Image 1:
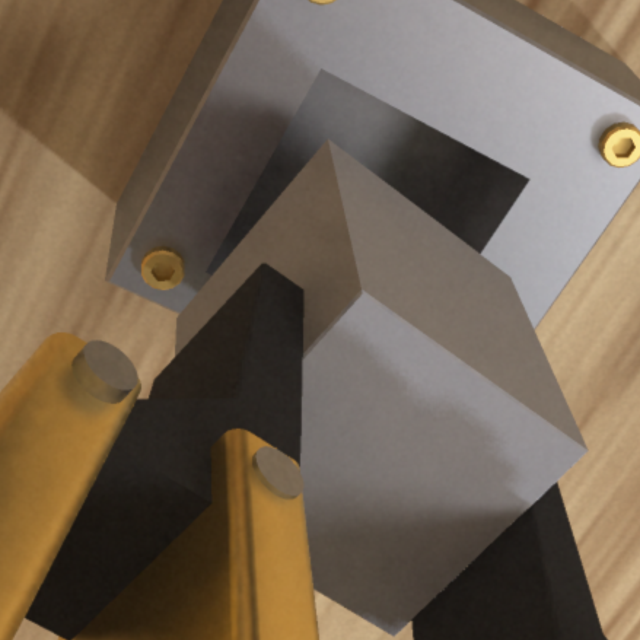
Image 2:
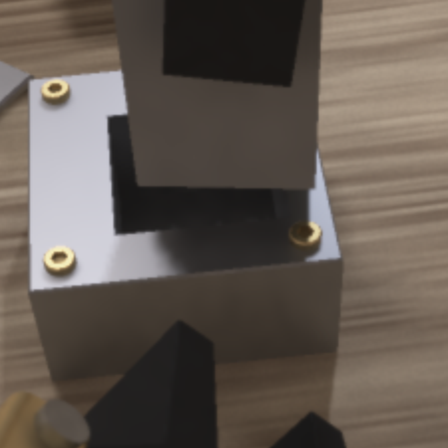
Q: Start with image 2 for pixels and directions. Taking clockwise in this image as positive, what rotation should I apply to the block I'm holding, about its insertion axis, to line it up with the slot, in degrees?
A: -10°

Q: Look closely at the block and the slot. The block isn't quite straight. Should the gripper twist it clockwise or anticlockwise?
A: anticlockwise

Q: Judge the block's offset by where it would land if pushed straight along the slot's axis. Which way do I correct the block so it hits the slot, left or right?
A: left

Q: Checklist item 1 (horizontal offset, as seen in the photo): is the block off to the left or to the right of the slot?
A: Right

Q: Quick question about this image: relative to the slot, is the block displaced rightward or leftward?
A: It's displaced rightward.
